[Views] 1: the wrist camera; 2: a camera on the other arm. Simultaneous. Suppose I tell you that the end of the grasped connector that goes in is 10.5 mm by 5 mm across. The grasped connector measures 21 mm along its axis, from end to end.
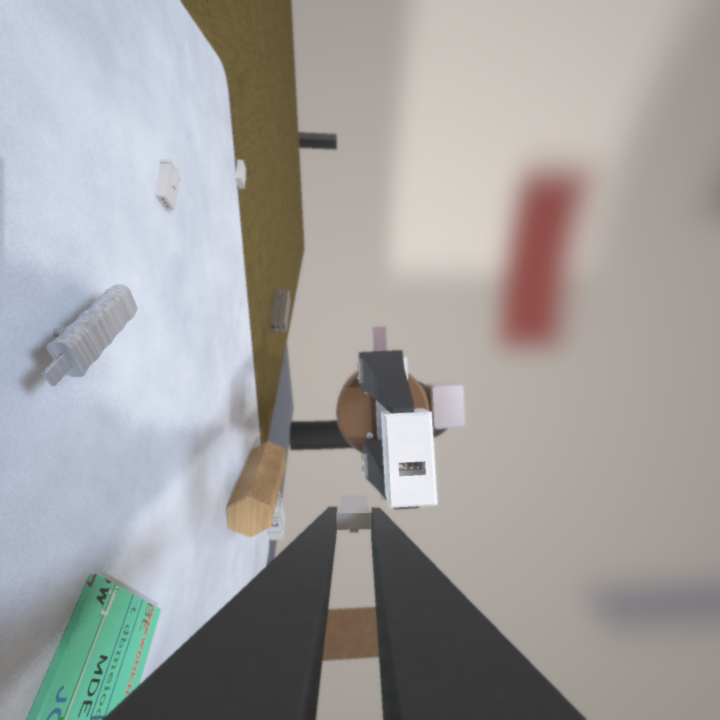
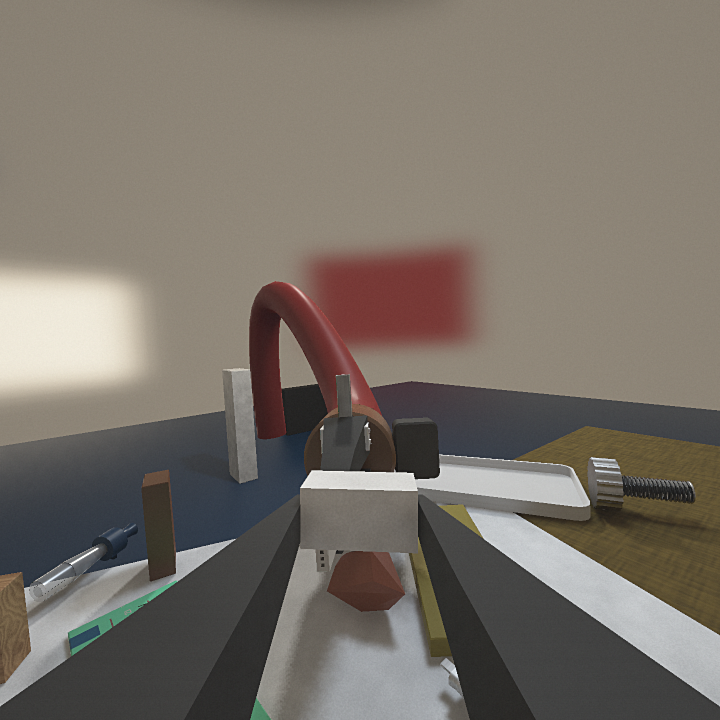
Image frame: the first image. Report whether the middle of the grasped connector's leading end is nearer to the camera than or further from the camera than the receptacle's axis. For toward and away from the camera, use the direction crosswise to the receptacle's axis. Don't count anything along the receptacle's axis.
Further
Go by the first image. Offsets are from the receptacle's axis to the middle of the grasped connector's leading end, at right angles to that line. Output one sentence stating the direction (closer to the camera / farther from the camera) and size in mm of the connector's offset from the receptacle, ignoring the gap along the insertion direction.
The connector is 7 mm farther from the camera.
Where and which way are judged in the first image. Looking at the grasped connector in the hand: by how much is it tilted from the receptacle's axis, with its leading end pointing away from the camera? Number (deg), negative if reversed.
1.9
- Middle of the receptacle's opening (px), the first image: (412, 468)
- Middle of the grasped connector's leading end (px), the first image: (354, 501)
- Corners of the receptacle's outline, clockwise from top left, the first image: (398, 462), (425, 461), (426, 475), (399, 476)
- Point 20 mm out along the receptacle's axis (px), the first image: (421, 483)
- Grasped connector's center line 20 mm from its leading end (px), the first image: (354, 519)
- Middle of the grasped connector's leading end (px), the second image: (322, 558)
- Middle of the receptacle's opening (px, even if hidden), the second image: (352, 495)
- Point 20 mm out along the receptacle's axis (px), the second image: (357, 477)
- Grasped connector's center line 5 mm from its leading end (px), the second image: (325, 551)
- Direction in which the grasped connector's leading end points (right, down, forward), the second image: [-0.11, 0.01, -0.99]
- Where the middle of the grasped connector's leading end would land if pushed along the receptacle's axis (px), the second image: (322, 559)
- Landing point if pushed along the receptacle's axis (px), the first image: (354, 501)
